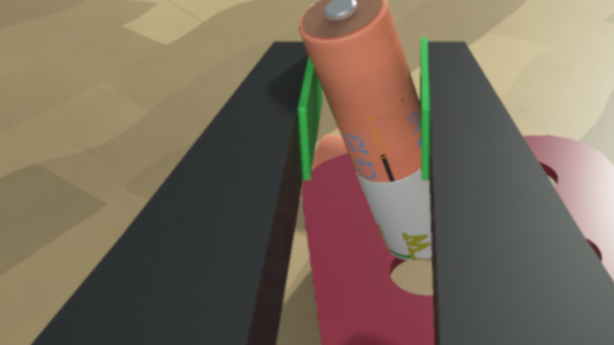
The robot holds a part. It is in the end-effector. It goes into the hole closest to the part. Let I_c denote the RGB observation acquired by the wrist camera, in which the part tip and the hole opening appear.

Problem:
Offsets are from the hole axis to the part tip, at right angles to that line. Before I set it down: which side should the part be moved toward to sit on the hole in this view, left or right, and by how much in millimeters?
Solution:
Right, 1.1 millimeters
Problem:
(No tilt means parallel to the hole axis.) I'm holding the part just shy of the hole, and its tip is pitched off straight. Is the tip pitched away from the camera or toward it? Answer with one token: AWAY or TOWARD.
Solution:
AWAY
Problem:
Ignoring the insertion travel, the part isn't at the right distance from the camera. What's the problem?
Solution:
It's too close to the camera.
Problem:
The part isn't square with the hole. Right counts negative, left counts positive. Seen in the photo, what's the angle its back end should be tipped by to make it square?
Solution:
-14°
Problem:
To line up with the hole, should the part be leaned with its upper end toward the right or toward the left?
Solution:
Its upper end should be leaned toward the right.
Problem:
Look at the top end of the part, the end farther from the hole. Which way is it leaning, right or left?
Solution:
Left
